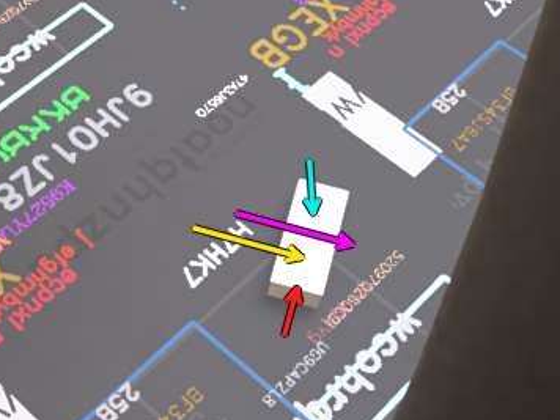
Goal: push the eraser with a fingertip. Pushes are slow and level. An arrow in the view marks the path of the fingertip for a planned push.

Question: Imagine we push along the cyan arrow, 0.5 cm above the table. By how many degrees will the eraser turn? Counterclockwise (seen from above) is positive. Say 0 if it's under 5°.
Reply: 0
